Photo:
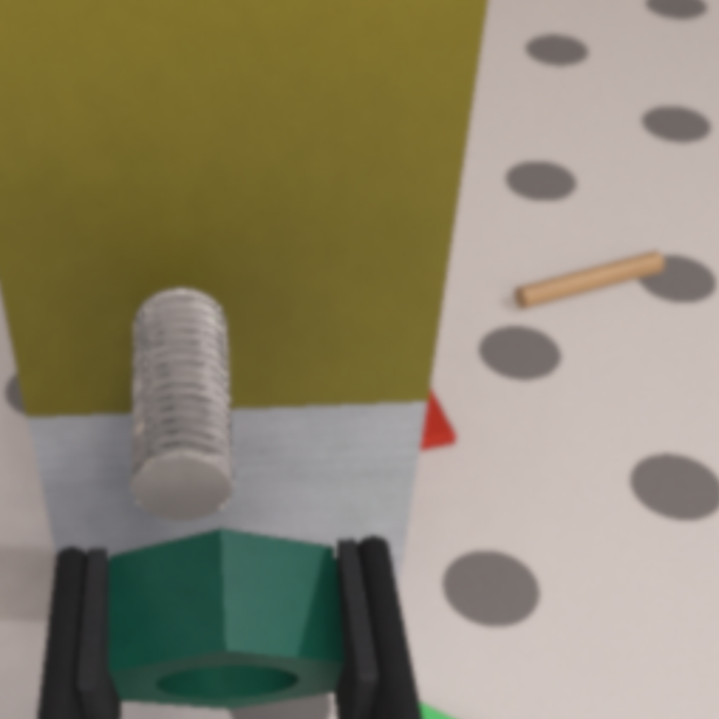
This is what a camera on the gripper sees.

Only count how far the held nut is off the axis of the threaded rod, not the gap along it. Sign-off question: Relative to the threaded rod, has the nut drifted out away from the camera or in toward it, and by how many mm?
In toward the camera, 23.1 mm
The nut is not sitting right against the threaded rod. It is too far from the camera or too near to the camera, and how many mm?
Too near to the camera, by 23.1 mm.
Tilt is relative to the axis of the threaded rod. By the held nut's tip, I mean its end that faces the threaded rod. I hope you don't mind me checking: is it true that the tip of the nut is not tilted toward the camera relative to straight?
No
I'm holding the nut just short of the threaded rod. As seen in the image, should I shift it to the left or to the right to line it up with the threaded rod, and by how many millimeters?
To the left, 5.0 mm
